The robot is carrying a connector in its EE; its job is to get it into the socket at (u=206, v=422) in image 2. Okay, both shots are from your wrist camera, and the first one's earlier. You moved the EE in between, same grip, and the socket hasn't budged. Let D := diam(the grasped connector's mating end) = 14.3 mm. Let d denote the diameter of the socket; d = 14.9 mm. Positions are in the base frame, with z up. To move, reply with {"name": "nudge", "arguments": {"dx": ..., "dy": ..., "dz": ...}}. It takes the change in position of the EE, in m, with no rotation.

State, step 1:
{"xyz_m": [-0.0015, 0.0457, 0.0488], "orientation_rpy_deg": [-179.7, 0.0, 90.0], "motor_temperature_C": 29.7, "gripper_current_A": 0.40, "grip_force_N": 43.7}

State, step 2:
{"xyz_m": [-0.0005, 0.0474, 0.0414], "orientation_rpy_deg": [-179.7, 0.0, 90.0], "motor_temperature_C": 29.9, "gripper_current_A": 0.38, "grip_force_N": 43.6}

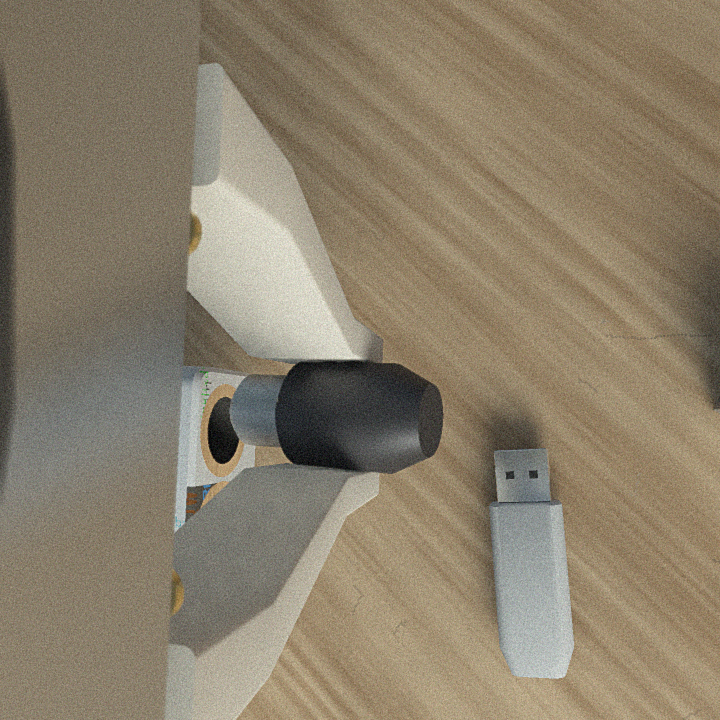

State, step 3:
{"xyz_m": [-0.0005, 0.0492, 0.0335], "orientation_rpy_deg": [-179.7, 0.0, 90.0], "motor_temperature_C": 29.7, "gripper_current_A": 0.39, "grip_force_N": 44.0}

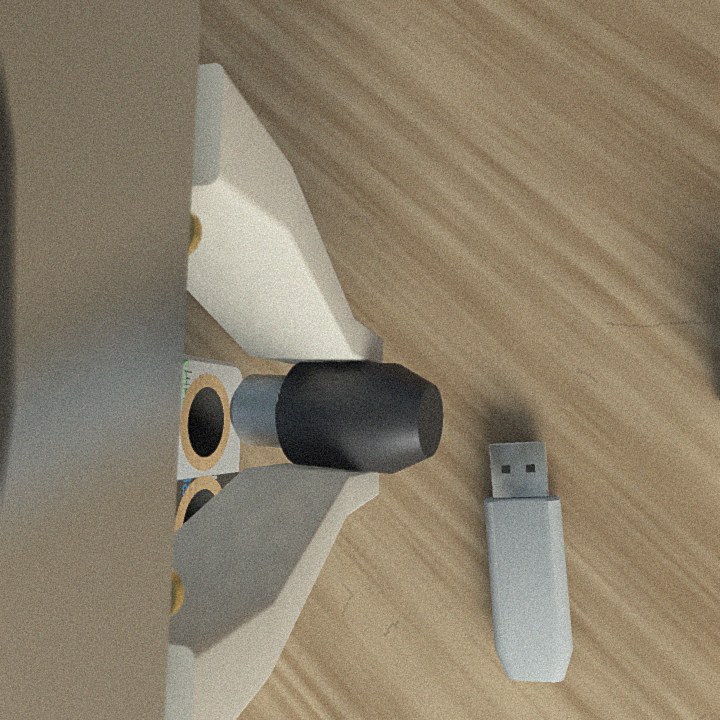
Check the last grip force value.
44.0 N
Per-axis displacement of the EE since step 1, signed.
[0.0010, 0.0035, -0.0153]
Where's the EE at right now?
[-0.0005, 0.0492, 0.0335]
